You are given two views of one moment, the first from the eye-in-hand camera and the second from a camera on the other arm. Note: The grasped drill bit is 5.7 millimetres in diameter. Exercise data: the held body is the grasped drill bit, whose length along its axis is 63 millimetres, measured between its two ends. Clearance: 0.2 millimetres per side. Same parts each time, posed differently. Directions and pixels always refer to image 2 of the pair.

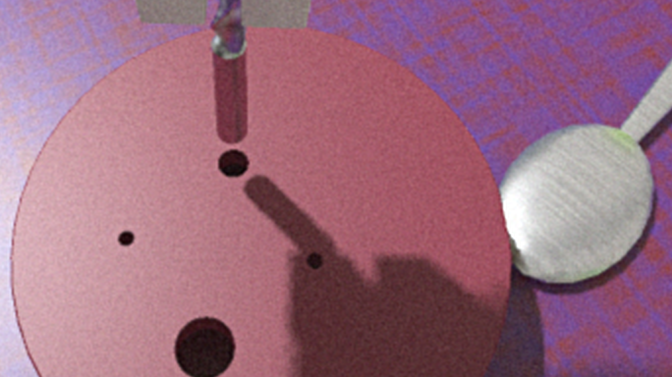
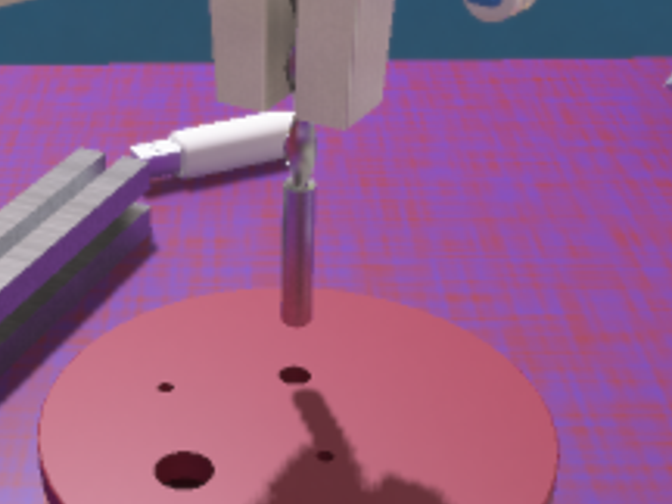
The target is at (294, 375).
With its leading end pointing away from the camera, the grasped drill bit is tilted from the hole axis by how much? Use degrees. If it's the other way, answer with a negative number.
0

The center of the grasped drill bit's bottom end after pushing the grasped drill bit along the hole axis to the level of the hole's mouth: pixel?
(294, 375)

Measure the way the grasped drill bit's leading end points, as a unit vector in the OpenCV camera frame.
[0.04, 0.87, 0.49]

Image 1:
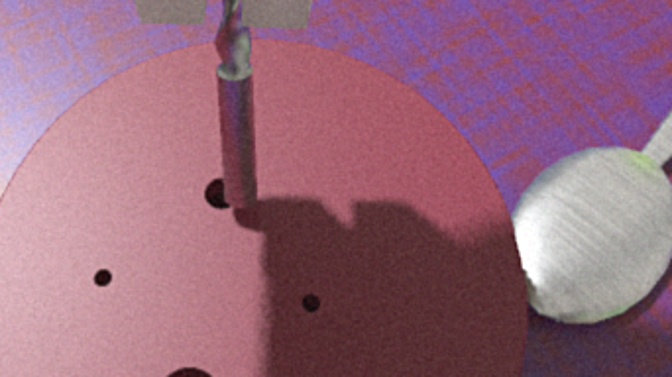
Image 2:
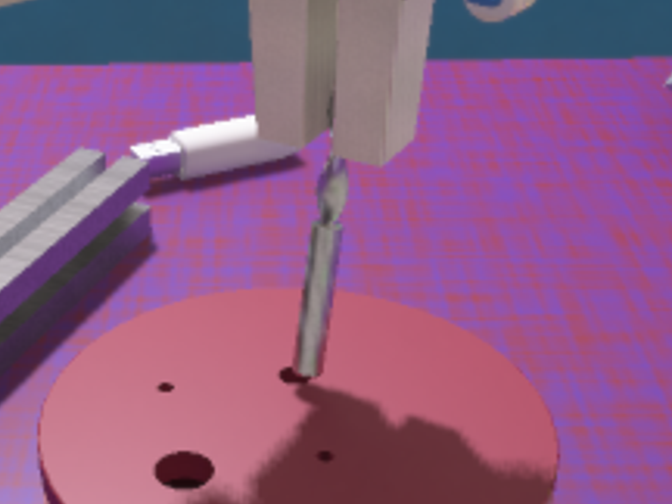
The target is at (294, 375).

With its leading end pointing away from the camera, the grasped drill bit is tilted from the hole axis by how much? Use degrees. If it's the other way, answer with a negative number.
-18

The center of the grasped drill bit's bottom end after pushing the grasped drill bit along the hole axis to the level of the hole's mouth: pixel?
(306, 387)

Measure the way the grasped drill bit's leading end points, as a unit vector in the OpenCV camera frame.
[-0.10, 0.97, 0.22]

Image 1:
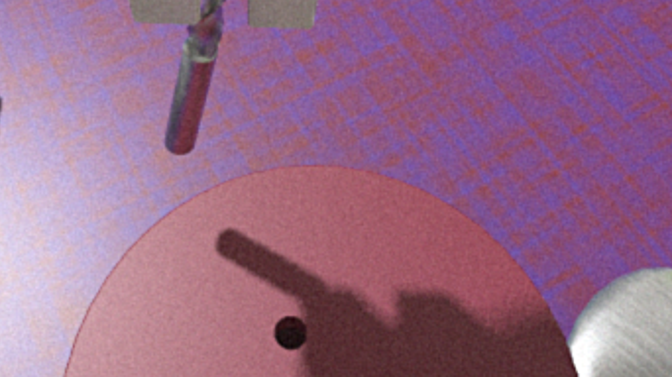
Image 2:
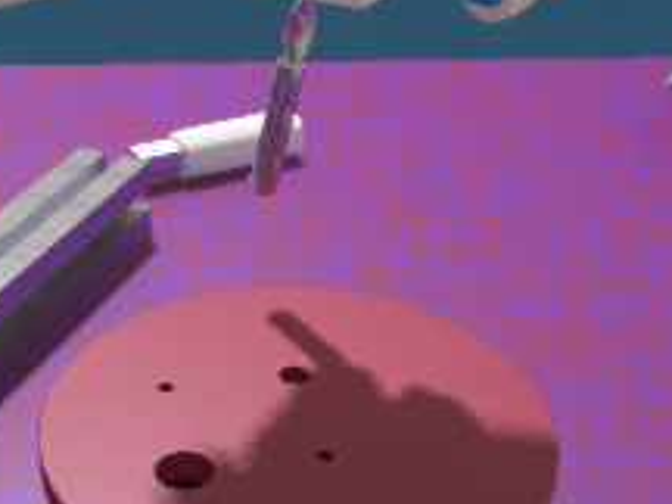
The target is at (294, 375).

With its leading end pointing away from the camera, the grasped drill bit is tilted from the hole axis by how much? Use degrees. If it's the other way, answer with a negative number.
1

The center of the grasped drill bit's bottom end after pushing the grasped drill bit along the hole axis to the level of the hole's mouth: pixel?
(261, 286)

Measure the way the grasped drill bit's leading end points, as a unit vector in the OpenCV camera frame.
[-0.15, 0.84, 0.52]

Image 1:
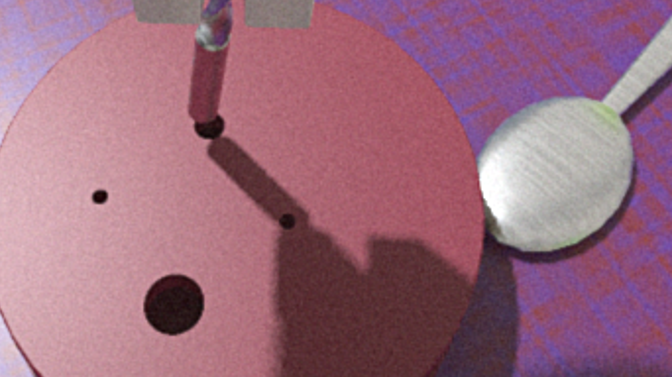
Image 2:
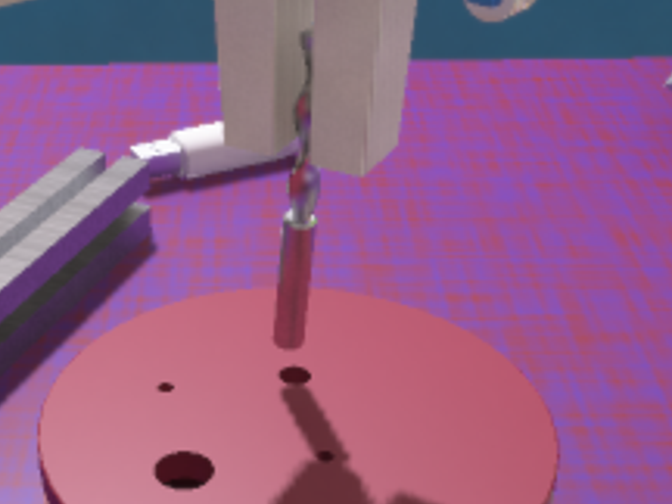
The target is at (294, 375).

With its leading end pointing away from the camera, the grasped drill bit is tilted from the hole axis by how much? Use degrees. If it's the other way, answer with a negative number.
7

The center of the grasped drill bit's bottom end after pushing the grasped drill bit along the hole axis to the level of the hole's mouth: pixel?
(287, 377)

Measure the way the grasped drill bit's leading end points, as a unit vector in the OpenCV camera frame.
[0.00, 0.80, 0.60]

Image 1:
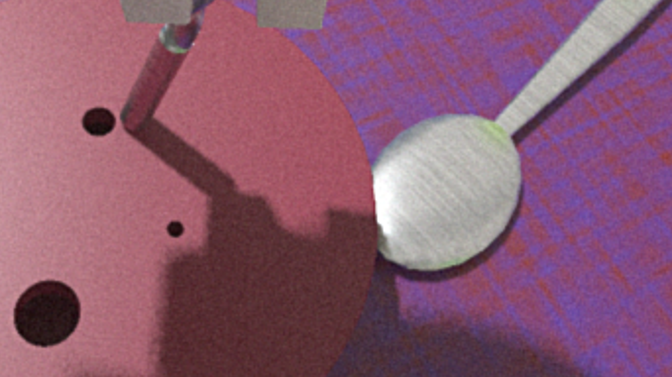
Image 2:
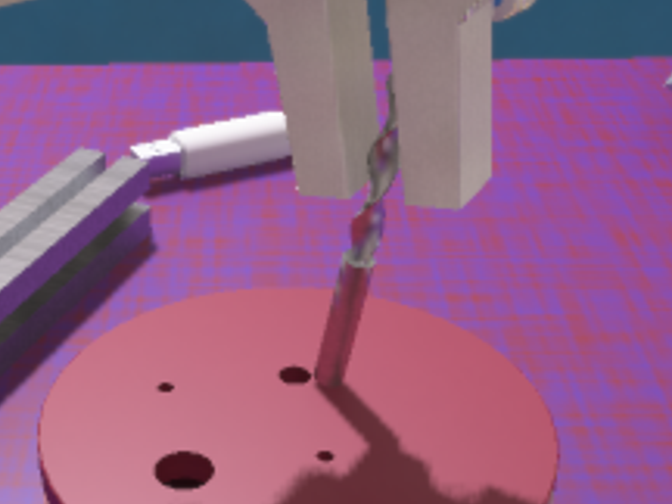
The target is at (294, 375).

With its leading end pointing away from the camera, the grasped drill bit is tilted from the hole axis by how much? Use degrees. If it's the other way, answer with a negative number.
5

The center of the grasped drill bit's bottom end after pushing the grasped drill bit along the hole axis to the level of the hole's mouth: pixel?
(327, 382)

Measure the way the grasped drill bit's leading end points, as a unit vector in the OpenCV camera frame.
[-0.11, 0.81, 0.58]

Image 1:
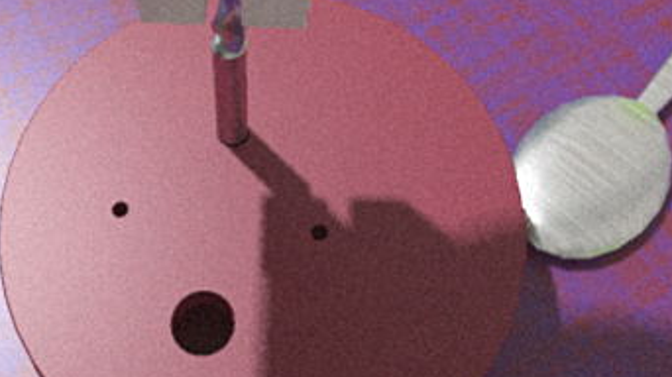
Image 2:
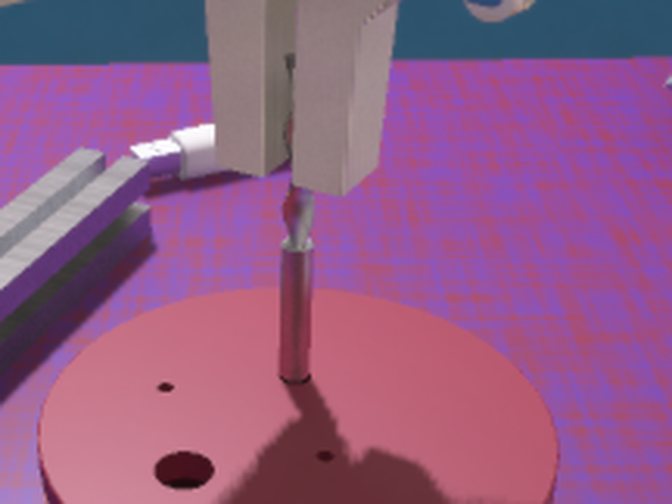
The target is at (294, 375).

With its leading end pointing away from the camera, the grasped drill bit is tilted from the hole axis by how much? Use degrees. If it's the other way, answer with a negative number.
0

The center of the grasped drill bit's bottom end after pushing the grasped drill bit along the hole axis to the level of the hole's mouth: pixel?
(294, 375)

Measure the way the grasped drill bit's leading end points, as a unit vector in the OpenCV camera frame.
[0.04, 0.87, 0.49]
